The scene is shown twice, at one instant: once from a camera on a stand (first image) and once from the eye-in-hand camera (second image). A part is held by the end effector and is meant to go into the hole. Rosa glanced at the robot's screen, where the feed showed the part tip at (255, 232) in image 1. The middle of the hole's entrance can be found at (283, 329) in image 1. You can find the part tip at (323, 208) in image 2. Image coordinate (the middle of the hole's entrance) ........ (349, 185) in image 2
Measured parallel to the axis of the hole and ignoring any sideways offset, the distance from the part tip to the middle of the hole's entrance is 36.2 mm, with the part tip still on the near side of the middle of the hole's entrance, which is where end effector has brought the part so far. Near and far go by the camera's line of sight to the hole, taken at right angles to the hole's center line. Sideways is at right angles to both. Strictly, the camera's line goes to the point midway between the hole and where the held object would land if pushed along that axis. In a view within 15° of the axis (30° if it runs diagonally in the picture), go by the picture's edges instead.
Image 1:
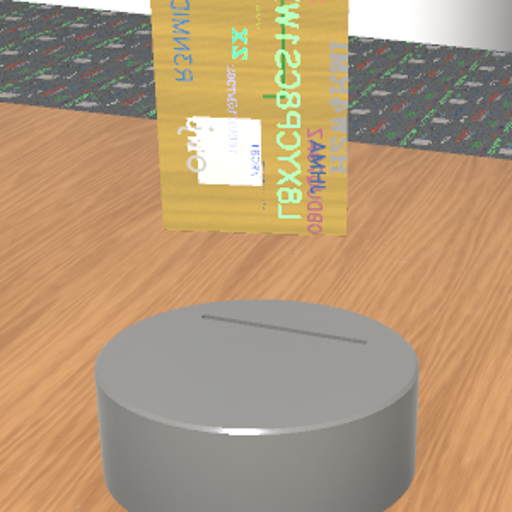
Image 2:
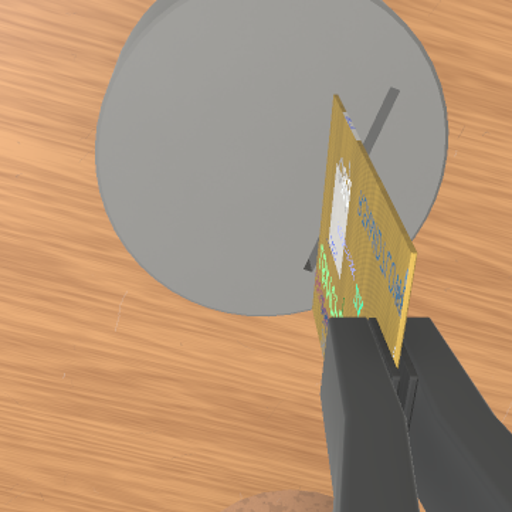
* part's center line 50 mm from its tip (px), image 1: (251, 63)
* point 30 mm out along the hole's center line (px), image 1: (282, 239)
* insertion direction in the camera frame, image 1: [-0.07, 0.88, 0.48]
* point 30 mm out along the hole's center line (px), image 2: (366, 226)
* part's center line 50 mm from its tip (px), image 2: (354, 305)
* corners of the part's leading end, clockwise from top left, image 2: (332, 100), (336, 100), (316, 303), (312, 303)
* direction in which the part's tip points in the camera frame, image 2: [0.03, -0.54, 0.84]
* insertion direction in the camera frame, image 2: [0.03, -0.54, 0.84]
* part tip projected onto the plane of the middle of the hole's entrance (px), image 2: (308, 159)
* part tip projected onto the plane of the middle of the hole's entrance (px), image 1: (258, 343)

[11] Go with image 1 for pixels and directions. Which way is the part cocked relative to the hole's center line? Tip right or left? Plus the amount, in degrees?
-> 0°

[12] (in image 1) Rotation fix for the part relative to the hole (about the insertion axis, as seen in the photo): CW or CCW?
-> CW

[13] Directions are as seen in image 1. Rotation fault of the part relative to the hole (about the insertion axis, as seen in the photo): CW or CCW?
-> CCW

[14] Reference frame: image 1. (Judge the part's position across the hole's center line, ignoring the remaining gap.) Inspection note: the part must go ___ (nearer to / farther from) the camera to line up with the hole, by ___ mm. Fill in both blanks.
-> Farther from, 11.4 mm

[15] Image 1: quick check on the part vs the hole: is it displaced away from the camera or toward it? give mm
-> toward the camera, 11.4 mm

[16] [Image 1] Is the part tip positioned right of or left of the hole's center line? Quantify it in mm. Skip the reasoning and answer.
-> left, 7.9 mm

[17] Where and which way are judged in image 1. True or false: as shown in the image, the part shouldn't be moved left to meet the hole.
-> True
